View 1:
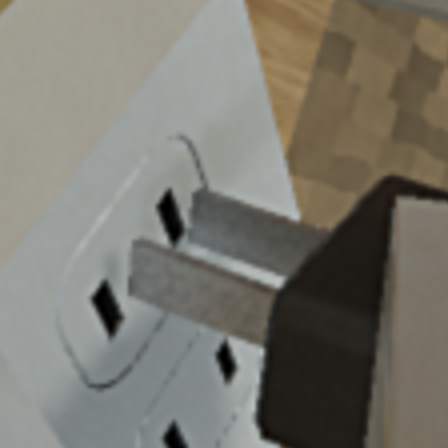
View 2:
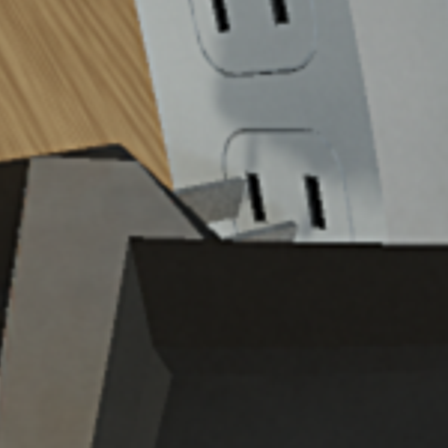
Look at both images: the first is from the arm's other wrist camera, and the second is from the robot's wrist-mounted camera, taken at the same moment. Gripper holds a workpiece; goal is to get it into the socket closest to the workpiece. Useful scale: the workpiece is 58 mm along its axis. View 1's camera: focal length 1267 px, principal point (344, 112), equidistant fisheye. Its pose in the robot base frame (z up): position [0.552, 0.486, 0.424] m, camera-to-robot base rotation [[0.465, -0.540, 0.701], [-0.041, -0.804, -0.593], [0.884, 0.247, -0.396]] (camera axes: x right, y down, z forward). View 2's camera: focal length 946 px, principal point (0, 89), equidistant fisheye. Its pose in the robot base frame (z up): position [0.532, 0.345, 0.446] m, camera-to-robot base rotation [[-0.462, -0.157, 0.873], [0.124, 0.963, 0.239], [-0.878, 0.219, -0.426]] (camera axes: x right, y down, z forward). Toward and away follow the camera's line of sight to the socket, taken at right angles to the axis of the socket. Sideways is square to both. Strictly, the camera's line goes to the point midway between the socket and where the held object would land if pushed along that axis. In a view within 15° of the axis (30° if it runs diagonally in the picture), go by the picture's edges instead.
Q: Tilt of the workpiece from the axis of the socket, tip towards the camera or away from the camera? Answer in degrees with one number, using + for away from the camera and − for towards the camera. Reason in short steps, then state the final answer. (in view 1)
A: Tip at (162, 238)
20 mm back along its center line: (339, 303)
If it were straight, that would be at (333, 298)
The difference has a component of 8.9 px away from the camera
At about 3.69 px/mm, that's 8.9 / 3.69 = 2.4 mm
Its back end leans asin(2.4 / 20) = 7° that way, so its tip points towards the camera
=> -7

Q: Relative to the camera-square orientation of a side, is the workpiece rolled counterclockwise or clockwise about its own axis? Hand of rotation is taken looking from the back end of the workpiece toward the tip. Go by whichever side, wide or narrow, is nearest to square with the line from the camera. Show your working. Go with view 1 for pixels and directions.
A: Across its tip, its midline runs from (160, 264) to (165, 212)
Square to the camera, that would run from (152, 267) to (173, 210)
So it's rolled about 35° counterclockwise
=> Counterclockwise

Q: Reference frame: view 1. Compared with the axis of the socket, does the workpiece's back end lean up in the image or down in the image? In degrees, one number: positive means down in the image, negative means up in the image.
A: 1

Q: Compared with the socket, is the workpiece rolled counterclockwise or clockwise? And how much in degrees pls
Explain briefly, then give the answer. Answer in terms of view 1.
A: Across its tip, its midline runs from (160, 264) to (165, 212)
Matched to the socket, that would run from (167, 255) to (158, 221)
So it's rolled about 26° clockwise
=> 26° clockwise
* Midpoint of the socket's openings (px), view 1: (140, 263)
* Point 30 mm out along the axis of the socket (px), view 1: (399, 356)
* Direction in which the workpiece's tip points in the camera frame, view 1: [-0.91, -0.29, 0.29]
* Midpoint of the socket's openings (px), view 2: (284, 200)
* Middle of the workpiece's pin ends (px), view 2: (265, 218)
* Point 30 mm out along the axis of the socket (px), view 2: (114, 265)
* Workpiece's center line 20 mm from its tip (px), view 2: (150, 244)
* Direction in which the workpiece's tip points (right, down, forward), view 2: [0.92, -0.11, 0.39]
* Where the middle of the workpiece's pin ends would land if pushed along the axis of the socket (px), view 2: (275, 214)
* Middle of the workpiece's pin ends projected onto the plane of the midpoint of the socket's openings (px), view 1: (146, 233)

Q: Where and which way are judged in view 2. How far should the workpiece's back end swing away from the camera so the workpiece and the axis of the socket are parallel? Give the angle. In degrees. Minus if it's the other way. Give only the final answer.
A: -1

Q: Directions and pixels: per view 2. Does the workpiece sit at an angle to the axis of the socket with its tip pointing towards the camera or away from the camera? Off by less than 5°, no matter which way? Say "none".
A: none
